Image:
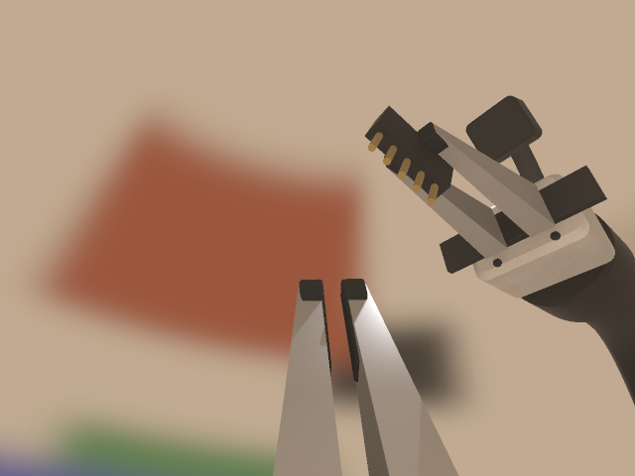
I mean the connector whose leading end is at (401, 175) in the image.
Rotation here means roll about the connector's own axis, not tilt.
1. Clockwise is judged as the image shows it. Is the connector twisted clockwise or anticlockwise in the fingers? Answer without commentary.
Anticlockwise
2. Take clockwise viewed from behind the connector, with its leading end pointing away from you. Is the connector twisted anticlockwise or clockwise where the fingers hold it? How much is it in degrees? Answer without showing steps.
Clockwise, 8°
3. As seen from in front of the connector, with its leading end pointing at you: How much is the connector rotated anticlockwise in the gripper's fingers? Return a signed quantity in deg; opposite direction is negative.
8
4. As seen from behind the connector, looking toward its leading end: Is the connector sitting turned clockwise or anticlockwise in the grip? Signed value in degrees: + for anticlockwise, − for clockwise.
-8
